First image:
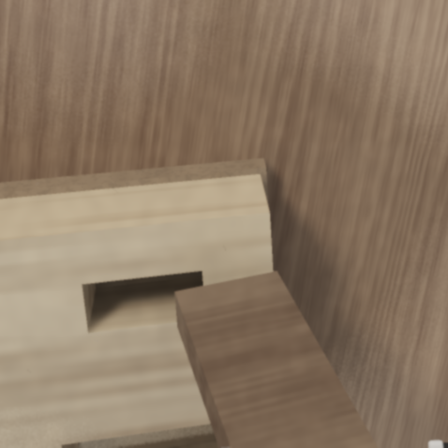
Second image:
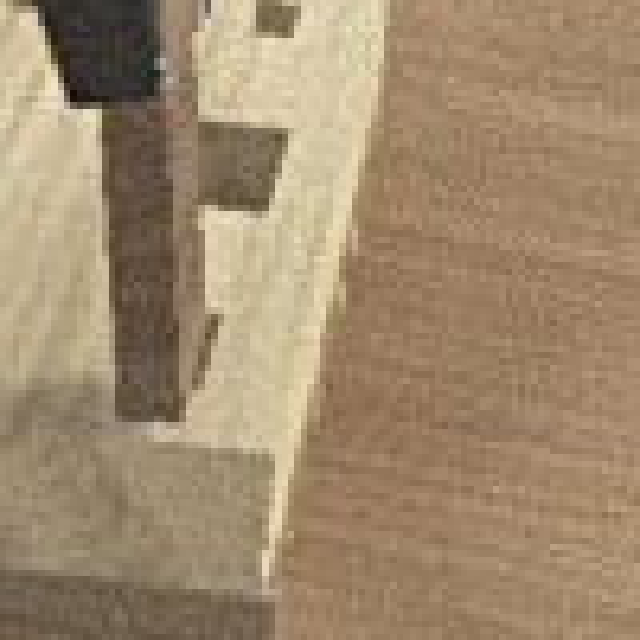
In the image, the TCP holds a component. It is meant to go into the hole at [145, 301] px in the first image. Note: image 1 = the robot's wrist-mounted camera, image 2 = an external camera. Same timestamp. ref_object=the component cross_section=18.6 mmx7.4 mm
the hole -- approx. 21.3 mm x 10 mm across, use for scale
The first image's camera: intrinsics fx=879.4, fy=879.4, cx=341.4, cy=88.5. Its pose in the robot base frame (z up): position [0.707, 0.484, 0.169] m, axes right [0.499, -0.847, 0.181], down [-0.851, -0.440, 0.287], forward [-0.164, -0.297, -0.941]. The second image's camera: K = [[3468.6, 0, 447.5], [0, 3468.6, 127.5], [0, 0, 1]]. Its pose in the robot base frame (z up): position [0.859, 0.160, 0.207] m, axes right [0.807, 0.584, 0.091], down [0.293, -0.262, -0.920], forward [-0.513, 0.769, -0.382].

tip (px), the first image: (227, 298)
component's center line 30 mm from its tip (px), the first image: (277, 407)
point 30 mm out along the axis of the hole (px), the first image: (139, 405)
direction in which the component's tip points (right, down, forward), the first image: [-0.36, -0.34, 0.87]
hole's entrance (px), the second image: (170, 347)
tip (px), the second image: (162, 373)
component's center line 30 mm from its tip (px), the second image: (151, 152)
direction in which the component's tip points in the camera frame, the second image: [0.00, 0.84, 0.54]
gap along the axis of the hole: 0.40 cm
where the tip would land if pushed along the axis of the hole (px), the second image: (160, 404)
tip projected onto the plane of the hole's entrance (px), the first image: (226, 287)
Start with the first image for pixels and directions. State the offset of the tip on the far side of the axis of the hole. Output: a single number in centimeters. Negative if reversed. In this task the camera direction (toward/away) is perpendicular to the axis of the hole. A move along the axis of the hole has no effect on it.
-0.18
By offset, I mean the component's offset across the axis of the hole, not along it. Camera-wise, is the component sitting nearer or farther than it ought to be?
nearer
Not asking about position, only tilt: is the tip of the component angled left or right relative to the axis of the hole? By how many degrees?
left, 10.8°
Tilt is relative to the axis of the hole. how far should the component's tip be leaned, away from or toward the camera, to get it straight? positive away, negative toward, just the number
+3.7°
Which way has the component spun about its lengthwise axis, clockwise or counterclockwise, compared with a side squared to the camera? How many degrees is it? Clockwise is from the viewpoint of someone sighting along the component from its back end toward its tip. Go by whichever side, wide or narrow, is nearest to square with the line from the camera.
clockwise, 17.9°
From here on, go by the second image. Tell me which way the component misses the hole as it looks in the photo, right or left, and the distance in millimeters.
Left, 0.6 millimeters
